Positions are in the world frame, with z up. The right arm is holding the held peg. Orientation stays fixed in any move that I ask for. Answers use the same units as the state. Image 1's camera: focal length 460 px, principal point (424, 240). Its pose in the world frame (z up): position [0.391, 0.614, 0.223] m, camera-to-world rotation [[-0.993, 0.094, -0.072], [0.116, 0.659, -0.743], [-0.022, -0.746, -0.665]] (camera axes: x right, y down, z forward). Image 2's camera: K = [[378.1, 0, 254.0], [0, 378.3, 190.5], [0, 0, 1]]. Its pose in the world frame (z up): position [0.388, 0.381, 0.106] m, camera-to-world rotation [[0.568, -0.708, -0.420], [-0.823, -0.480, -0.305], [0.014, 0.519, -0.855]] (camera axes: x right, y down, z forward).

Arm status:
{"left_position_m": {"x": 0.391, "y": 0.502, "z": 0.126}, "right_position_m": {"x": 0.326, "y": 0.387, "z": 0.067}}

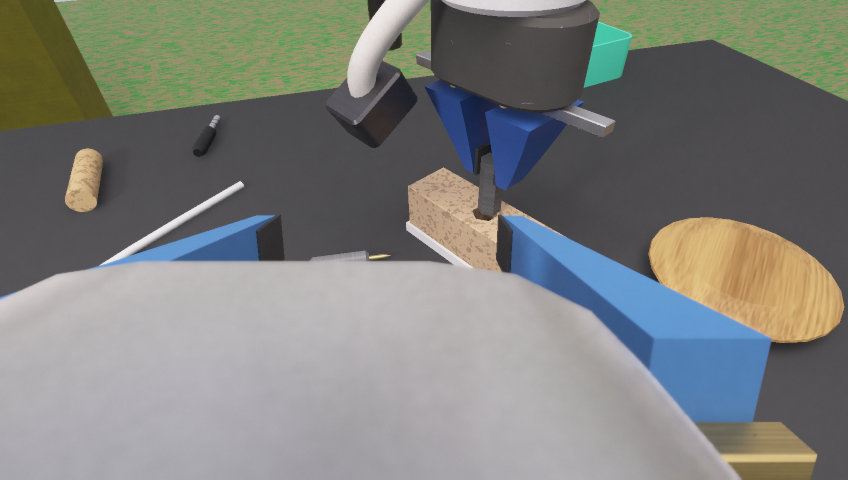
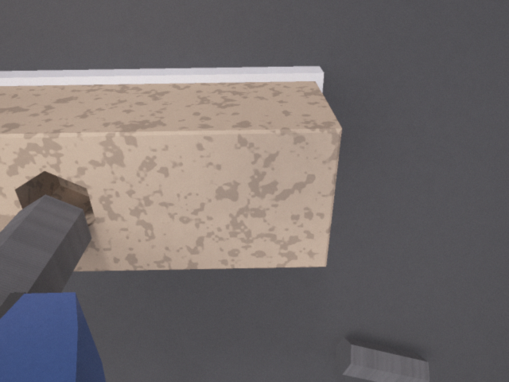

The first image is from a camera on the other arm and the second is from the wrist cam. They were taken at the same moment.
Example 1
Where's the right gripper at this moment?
{"x": 0.326, "y": 0.387, "z": 0.067}
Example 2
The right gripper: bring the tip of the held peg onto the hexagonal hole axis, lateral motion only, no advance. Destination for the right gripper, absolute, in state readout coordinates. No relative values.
{"x": 0.329, "y": 0.389, "z": 0.067}
